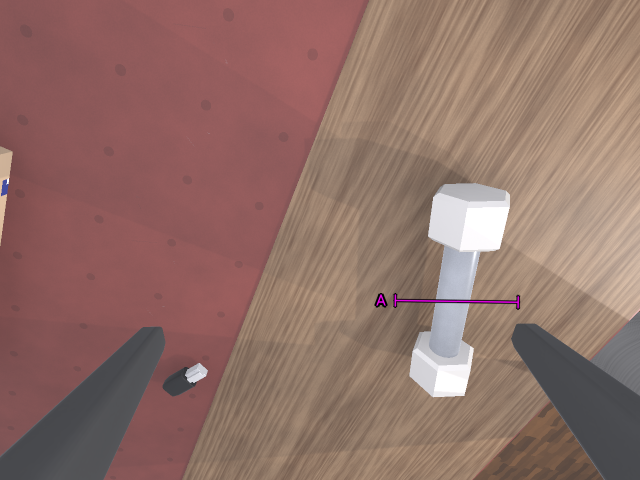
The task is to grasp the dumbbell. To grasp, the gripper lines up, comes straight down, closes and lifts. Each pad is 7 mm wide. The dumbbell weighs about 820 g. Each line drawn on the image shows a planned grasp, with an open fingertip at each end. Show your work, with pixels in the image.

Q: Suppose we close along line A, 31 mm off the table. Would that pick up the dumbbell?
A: Open fingertips: [395, 300] and [518, 302]
Way in: clear.
The fingers overlap it by 4 mm from their tips.
They meet a corner or a slope.
That's too steep for friction to hold.
Answer: No
